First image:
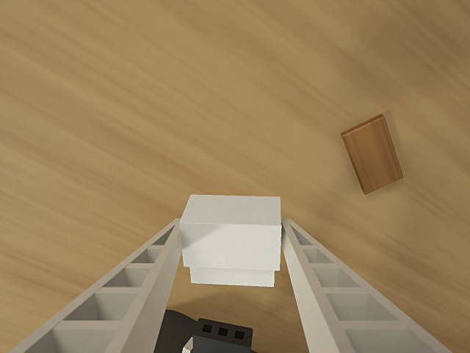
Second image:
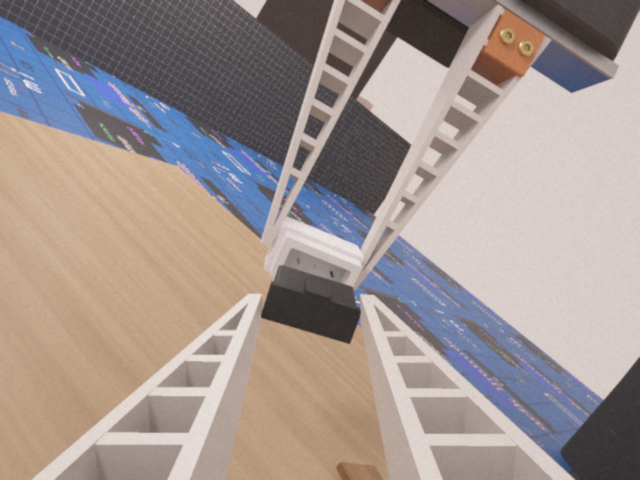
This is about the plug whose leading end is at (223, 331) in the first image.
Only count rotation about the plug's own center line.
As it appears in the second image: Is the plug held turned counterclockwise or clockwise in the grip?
clockwise
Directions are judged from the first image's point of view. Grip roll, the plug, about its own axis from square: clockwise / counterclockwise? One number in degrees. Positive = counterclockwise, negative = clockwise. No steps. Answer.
17.2
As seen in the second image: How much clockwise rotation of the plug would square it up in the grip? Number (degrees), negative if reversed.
-17.2
